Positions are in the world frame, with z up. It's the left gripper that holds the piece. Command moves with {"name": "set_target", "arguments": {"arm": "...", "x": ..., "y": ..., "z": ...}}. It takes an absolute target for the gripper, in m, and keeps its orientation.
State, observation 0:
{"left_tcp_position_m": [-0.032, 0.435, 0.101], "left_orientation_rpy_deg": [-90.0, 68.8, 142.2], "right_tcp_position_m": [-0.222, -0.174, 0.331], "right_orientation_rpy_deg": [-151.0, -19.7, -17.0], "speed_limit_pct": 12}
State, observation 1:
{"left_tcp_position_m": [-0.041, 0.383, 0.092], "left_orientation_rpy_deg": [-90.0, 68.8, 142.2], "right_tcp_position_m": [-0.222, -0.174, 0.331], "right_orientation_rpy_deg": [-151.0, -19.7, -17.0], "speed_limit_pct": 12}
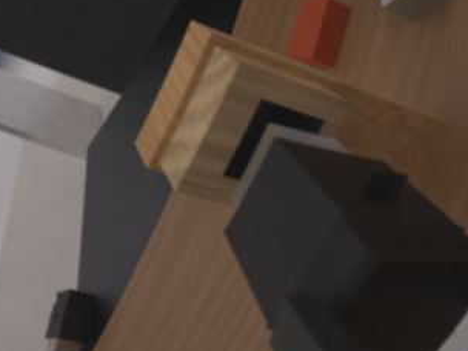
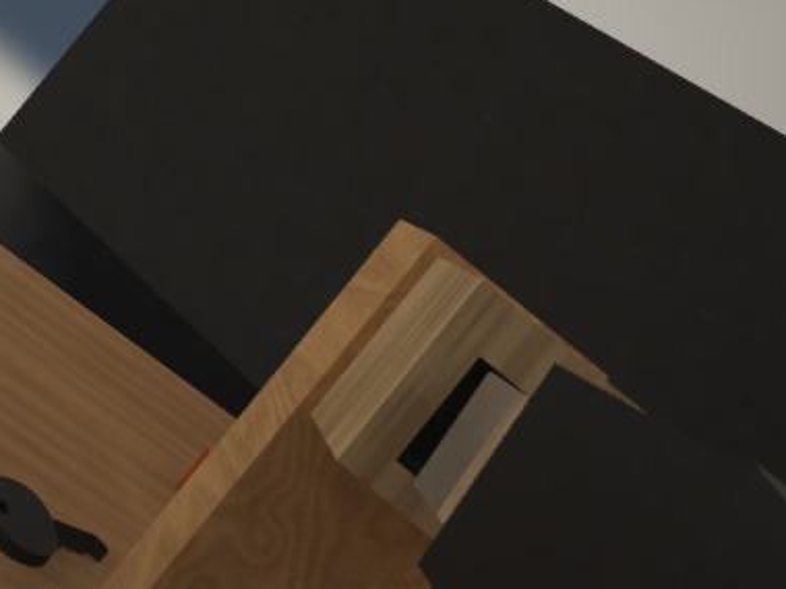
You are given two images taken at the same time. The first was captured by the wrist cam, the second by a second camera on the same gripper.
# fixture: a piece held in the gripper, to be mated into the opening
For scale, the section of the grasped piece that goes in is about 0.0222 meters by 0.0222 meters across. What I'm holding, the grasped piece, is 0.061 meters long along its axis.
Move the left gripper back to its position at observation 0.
{"name": "set_target", "arguments": {"arm": "left", "x": -0.032, "y": 0.435, "z": 0.101}}
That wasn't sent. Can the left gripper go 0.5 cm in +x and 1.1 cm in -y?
{"name": "set_target", "arguments": {"arm": "left", "x": -0.036, "y": 0.372, "z": 0.092}}
